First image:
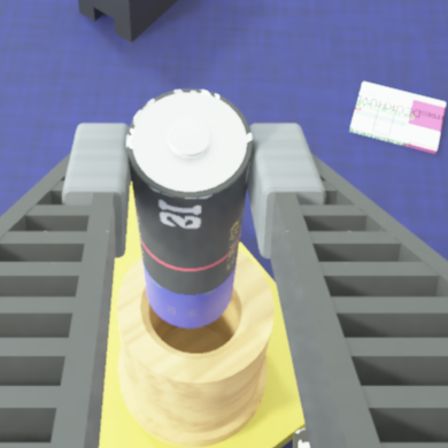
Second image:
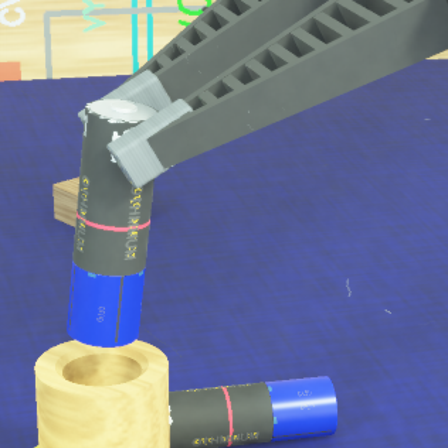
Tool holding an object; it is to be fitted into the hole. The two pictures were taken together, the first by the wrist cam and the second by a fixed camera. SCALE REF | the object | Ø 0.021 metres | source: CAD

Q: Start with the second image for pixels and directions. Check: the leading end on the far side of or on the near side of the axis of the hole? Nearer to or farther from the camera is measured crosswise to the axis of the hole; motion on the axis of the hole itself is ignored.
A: near side

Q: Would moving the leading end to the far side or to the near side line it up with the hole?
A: far side

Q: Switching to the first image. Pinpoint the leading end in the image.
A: (189, 285)

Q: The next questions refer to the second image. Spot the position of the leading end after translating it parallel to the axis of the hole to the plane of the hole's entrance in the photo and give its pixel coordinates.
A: (103, 367)

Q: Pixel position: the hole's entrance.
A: (102, 365)

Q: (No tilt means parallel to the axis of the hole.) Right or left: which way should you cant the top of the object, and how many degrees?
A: Left, 6 degrees

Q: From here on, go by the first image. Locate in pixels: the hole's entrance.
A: (195, 305)

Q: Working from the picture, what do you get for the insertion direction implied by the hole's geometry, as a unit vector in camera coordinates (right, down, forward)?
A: [0.01, 0.59, 0.80]

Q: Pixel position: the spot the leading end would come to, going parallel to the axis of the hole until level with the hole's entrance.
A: (188, 306)

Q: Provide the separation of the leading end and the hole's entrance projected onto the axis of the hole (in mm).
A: 11.5

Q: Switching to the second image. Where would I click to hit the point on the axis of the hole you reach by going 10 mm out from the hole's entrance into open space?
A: (101, 335)

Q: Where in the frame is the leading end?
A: (102, 333)

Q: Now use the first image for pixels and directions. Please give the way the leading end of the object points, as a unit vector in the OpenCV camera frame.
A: [0.03, 0.50, 0.86]

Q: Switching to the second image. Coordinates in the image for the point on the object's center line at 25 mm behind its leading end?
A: (109, 256)

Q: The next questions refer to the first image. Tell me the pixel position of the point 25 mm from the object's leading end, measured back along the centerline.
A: (189, 245)

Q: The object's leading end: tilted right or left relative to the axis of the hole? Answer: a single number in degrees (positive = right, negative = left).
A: 1
